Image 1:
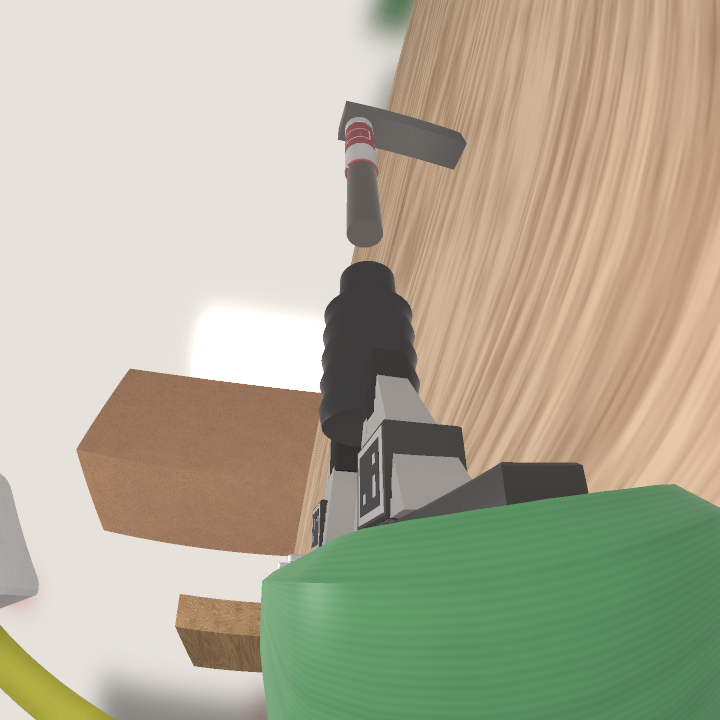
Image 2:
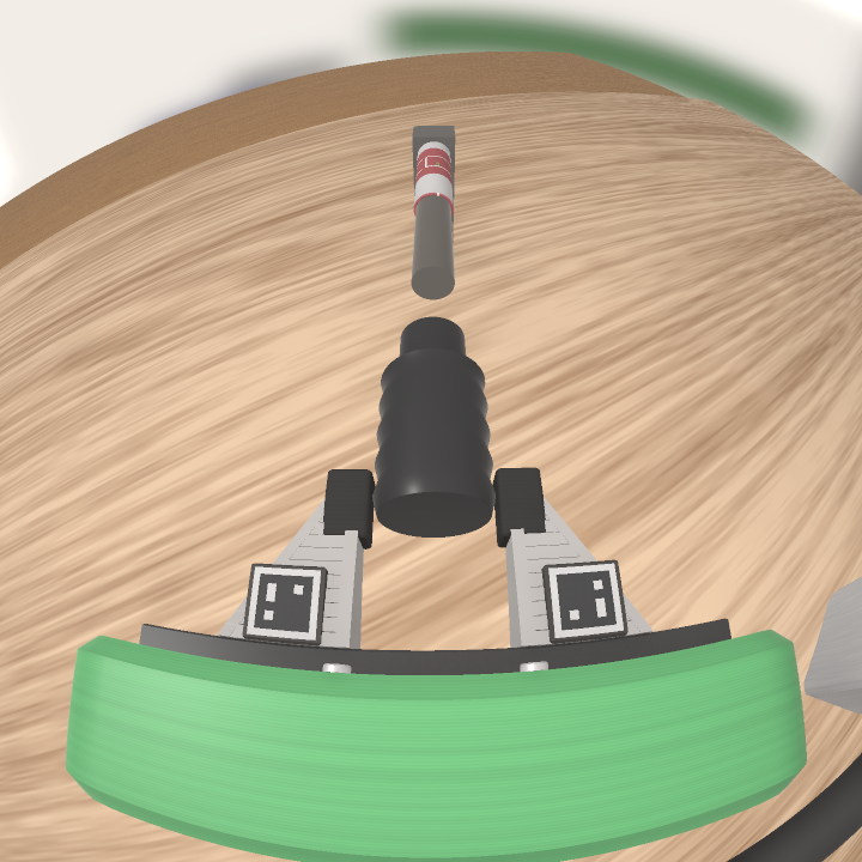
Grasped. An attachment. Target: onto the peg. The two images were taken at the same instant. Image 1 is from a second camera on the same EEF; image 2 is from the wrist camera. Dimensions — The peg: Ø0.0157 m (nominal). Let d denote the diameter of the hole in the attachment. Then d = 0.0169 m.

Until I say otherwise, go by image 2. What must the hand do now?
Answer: It's lined up and straight, so push it straight on.
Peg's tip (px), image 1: [364, 233]
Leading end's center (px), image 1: [367, 280]
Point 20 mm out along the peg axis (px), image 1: [366, 264]
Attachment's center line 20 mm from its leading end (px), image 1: [368, 321]
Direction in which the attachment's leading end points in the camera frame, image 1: [0.00, -0.83, 0.56]
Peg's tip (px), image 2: [433, 283]
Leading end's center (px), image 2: [432, 340]
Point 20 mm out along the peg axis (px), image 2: [432, 321]
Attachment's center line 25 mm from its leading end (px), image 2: [433, 402]
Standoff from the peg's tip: 28.8 mm
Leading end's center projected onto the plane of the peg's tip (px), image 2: [433, 283]
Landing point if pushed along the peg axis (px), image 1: [364, 233]
